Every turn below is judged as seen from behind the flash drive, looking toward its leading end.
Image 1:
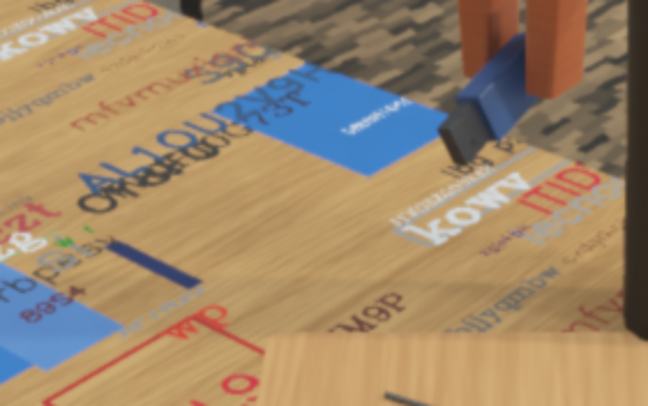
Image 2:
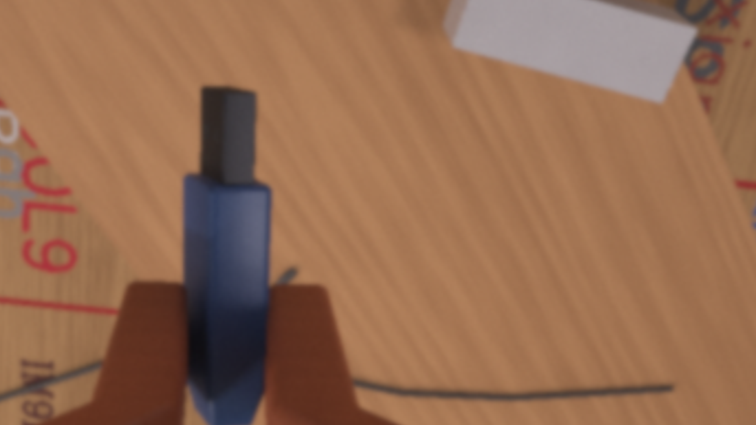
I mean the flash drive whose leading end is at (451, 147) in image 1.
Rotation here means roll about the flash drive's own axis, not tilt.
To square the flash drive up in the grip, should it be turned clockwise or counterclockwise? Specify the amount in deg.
counterclockwise, 17°
